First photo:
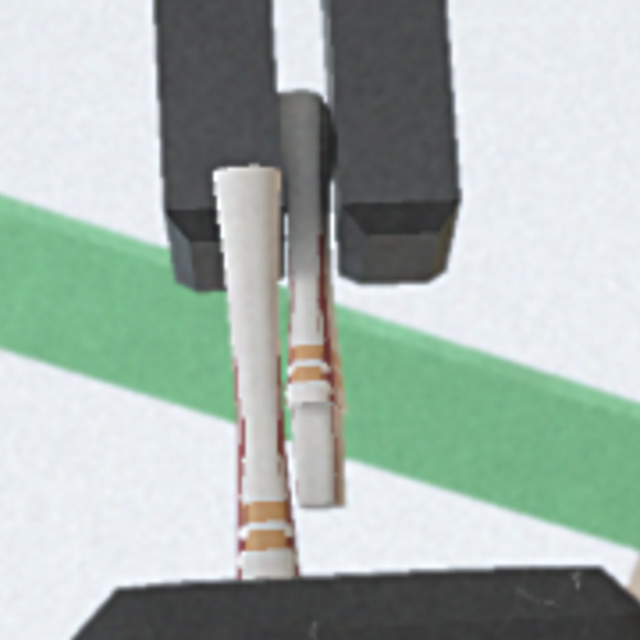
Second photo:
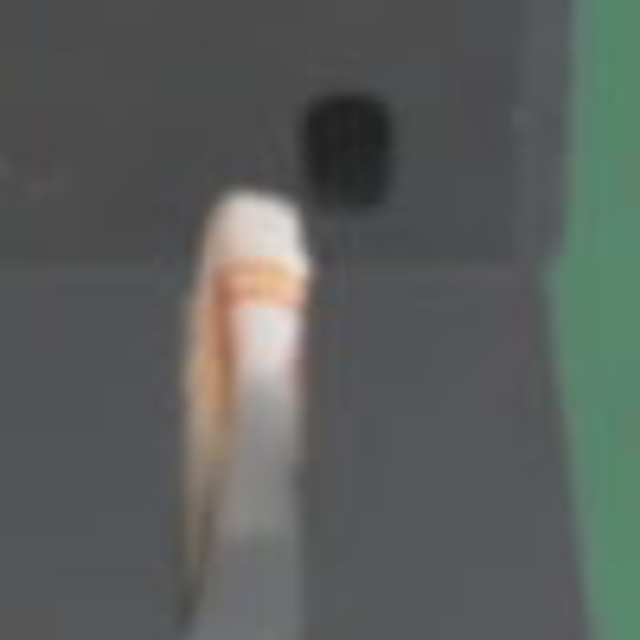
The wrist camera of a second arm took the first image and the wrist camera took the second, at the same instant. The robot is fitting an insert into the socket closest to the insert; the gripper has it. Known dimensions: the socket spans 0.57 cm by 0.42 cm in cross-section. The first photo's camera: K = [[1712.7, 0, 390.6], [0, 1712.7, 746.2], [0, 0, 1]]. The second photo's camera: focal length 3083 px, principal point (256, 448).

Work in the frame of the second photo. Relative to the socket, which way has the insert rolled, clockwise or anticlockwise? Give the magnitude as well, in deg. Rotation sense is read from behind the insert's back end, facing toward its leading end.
clockwise, 12°
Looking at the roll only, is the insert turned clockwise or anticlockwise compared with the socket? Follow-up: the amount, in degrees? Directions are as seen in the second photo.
clockwise, 12°
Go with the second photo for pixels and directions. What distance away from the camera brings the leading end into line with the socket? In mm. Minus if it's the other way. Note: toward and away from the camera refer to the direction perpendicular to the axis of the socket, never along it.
-2
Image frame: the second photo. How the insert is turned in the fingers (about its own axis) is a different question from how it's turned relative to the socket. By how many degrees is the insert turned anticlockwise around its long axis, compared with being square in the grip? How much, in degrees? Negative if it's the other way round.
-12
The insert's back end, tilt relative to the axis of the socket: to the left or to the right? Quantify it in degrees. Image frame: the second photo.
0°
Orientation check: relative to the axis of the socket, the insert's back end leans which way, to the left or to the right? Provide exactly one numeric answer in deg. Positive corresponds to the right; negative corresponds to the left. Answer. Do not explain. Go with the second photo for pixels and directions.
0
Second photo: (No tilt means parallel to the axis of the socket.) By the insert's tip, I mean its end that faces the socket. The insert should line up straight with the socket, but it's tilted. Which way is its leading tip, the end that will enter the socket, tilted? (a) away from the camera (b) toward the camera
b
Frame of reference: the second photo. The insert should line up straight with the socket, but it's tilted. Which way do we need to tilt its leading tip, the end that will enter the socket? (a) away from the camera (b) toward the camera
a
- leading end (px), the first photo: (321, 507)
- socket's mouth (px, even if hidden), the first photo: (269, 576)
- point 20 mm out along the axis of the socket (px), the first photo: (255, 312)
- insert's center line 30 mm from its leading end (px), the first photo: (303, 118)
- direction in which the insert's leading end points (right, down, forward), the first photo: [0.04, 1.00, 0.05]
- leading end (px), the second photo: (248, 249)
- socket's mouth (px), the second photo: (346, 154)
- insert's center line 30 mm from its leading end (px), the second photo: (244, 622)
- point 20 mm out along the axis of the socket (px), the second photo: (362, 337)
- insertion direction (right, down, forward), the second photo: [0.00, -0.44, 0.90]
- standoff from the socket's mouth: 5 mm
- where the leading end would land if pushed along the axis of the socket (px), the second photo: (248, 204)
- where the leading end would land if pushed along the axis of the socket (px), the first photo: (325, 573)
